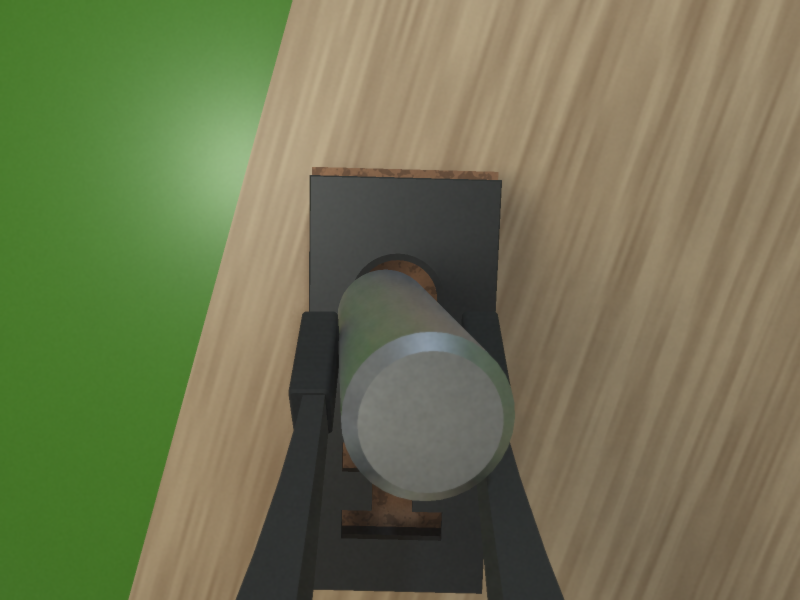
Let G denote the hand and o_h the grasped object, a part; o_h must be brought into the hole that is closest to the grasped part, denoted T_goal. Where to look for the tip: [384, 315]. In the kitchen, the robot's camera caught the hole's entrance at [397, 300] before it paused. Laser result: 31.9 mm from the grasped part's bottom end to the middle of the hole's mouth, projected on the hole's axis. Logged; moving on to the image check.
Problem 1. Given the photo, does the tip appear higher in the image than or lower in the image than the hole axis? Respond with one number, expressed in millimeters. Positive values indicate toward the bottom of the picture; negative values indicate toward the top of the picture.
-1.4
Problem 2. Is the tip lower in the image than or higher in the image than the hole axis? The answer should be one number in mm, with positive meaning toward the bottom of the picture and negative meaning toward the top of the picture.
-1.4
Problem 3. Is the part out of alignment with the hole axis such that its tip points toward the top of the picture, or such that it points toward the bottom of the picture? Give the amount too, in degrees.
0°
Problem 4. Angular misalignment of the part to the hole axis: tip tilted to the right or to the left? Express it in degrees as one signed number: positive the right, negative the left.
-5
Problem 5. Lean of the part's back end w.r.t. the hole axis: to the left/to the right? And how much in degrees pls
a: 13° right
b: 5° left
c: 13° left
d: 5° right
d
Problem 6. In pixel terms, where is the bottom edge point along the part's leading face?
[384, 352]
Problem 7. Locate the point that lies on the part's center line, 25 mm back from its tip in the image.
[393, 335]
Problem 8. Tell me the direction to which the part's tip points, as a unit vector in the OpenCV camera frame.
[-0.10, -0.15, 0.98]
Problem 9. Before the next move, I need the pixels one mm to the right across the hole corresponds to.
3.5
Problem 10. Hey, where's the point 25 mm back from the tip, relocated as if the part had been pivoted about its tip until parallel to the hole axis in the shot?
[381, 336]
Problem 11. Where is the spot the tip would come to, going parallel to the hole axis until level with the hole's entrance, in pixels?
[386, 295]
